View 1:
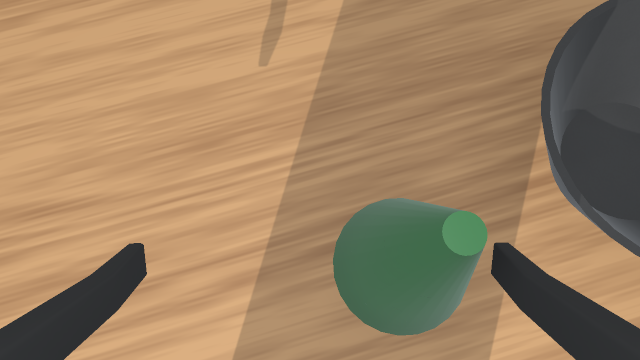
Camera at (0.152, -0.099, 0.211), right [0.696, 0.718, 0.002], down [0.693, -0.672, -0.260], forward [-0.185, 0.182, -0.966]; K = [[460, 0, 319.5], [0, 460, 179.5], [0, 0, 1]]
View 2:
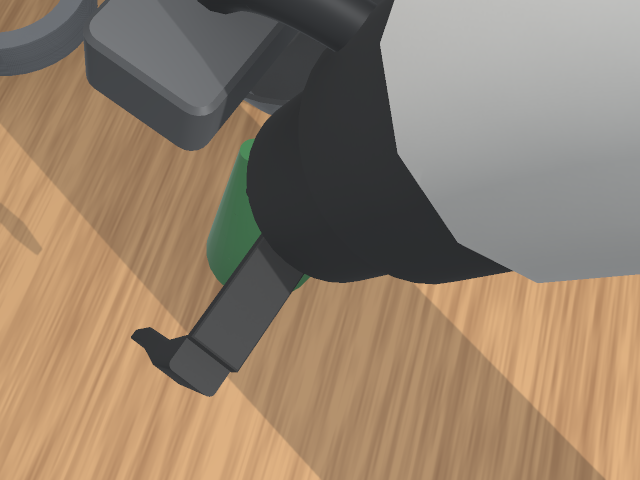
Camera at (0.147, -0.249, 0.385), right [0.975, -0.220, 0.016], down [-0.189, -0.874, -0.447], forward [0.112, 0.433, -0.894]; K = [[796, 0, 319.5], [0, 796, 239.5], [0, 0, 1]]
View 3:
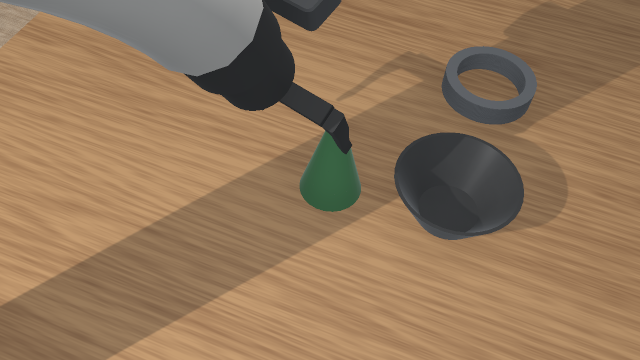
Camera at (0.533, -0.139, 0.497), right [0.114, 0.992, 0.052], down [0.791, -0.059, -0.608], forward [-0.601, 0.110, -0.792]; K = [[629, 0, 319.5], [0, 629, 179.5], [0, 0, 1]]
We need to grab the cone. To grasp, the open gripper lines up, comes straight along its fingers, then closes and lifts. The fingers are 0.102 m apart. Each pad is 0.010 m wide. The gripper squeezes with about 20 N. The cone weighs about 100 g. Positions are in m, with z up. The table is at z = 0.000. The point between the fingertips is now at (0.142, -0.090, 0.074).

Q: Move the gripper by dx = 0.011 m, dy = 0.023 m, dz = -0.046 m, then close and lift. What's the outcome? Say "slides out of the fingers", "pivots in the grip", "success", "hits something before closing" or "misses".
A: success

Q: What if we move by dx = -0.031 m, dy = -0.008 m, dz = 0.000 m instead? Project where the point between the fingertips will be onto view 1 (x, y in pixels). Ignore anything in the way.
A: (228, 204)

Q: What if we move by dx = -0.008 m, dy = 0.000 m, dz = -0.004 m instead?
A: (301, 242)

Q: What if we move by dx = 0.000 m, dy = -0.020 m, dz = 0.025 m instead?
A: (258, 308)

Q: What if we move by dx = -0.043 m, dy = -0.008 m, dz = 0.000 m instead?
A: (202, 176)

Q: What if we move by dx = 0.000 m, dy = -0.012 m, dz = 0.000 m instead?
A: (288, 289)

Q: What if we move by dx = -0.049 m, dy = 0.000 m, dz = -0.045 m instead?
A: (236, 183)

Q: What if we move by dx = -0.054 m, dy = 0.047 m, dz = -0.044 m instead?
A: (310, 101)

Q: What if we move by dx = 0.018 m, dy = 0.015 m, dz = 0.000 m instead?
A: (397, 268)
